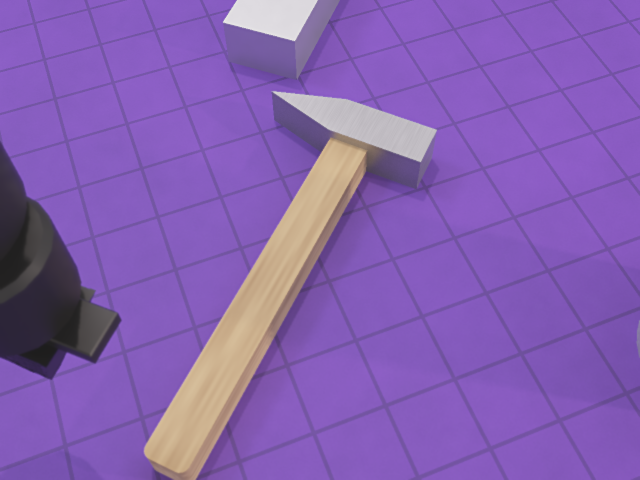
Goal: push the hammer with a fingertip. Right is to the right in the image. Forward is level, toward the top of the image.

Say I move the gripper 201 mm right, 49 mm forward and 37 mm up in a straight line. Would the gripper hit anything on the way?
No
